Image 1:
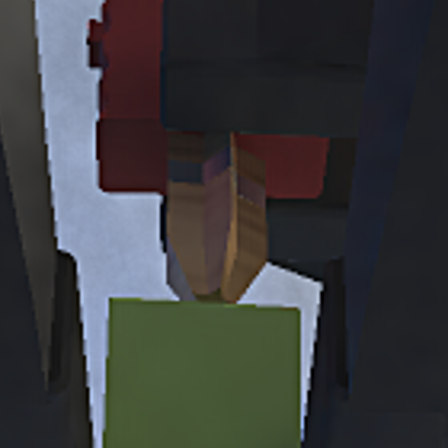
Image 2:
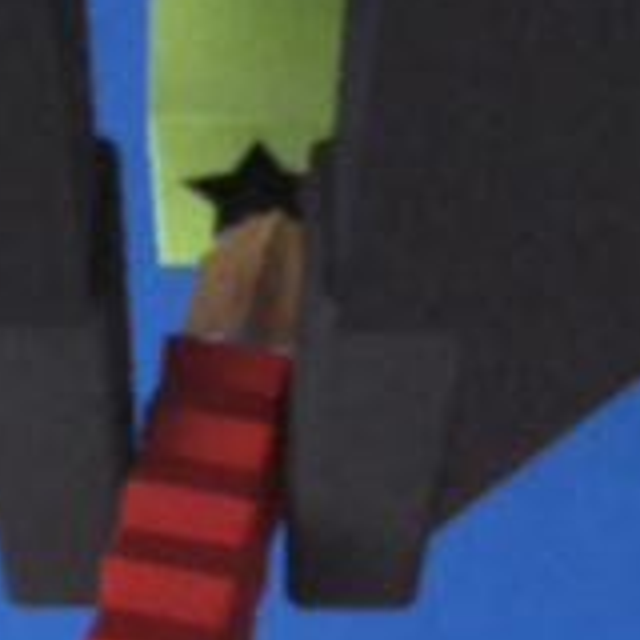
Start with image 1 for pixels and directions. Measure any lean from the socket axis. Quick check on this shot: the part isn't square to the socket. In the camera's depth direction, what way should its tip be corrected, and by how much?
Away from the camera, 12°
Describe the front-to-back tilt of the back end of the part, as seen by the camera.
Leaning away from the camera
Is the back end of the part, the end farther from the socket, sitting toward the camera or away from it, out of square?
Away from it
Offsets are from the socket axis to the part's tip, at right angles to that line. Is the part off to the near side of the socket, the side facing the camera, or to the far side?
near
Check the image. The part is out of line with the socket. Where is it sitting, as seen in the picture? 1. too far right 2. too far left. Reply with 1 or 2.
1
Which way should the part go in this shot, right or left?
It should go left.
